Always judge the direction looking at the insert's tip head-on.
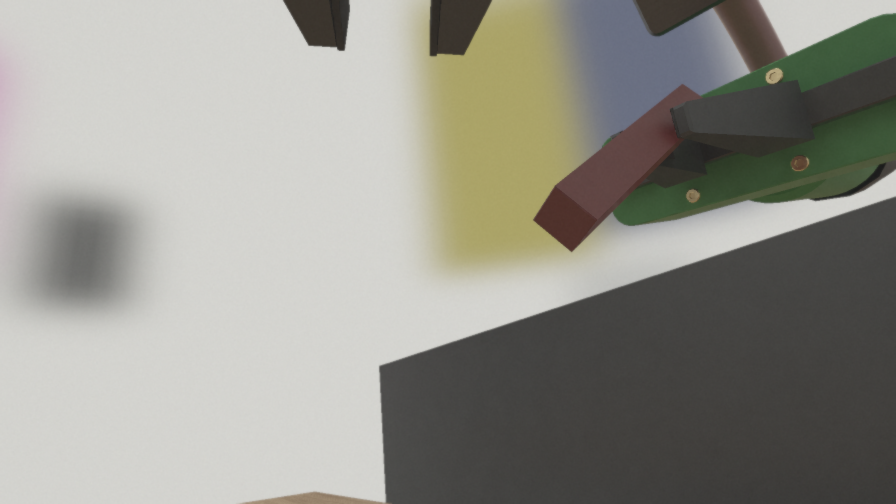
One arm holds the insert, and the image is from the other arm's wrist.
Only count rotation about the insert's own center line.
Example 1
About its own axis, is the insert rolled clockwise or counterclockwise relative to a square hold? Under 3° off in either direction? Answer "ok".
Counterclockwise
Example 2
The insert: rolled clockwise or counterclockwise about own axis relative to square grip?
Counterclockwise
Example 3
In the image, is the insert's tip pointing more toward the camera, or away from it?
Toward
